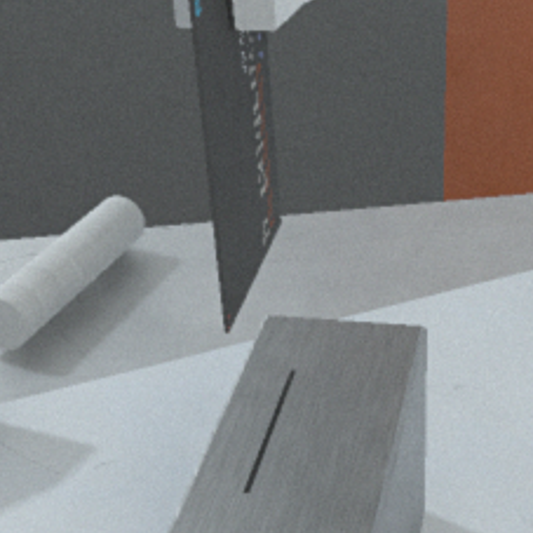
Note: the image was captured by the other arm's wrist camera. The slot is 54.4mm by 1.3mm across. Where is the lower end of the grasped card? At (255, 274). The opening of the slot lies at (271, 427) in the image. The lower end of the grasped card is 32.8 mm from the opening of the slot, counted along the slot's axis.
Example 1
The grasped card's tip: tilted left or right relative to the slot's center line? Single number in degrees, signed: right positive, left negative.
2
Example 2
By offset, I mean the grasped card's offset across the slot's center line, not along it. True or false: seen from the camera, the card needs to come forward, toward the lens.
True
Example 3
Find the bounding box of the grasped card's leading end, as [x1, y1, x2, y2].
[226, 226, 280, 330]
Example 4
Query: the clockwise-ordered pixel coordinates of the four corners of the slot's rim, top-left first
(289, 371), (295, 371), (250, 490), (243, 490)
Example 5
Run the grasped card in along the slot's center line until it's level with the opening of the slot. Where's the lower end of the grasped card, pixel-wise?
(264, 421)
